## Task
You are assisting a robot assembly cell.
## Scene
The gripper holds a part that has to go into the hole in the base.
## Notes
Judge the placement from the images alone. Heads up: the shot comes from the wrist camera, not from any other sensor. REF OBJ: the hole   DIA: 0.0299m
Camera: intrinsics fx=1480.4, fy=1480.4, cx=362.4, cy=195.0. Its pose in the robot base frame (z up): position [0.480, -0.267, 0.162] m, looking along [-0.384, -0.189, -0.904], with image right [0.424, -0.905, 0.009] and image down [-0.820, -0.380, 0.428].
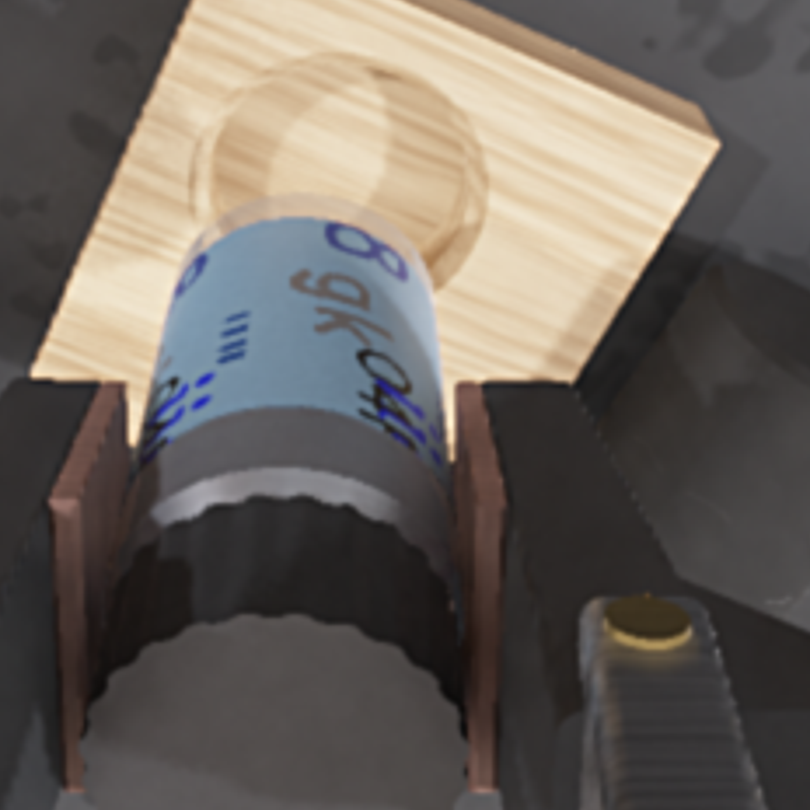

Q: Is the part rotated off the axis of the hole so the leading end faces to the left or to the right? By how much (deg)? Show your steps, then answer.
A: Leading end at (303, 301)
50 mm back along its center line: (281, 648)
If it were straight, that would be at (284, 649)
The difference has a component of 2.0 px to the left
At about 14.1 px/mm, that's 2.0 / 14.1 = 0.1 mm
Its back end leans asin(0.1 / 50) = 0° that way
Answer: 0°

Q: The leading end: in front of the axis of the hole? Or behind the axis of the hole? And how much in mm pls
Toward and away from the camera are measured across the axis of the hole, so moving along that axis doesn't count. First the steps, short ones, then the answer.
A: Leading end at (303, 301), hole at (338, 194)
Gap along the axis ≈ 19.2 mm
Pushed straight in, it lands at (307, 218)
Its miss has a component of 25.0 px away from the viewer
Scale that way ≈ 7.98 px/mm
Offset = 25.0 / 7.98 = 3.1 mm
Answer: 3.1 mm behind

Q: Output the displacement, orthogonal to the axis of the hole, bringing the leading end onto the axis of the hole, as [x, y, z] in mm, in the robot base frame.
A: [4.2, -1.9, 0.0]

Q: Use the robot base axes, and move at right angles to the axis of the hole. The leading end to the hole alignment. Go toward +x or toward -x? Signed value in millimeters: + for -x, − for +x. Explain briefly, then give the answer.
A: Move to the right ≈ 3.4 mm, along [0.39, -0.92, 0.00]
Move away from the viewer ≈ -3.1 mm, along [-0.92, -0.39, 0.00]
x: 3.4 × 0.39 + -3.1 × -0.92 = 4.2 mm
Answer: -4.2

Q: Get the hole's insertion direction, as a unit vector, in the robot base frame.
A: [0.00, 0.00, -1.00]

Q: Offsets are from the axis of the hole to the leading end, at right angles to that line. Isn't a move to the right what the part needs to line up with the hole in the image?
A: Yes

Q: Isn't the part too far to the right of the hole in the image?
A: No

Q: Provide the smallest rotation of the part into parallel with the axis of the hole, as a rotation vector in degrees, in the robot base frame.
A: [0, 0, 0]

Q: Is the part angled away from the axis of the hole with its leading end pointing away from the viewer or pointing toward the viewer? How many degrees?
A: 0°
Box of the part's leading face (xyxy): [192, 202, 413, 395]
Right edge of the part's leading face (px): (413, 305)
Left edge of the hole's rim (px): (205, 189)
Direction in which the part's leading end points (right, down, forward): [-0.01, -0.43, 0.90]
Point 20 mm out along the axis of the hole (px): (337, 279)
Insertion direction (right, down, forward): [-0.01, -0.43, 0.90]
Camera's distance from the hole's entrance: 16.6 cm
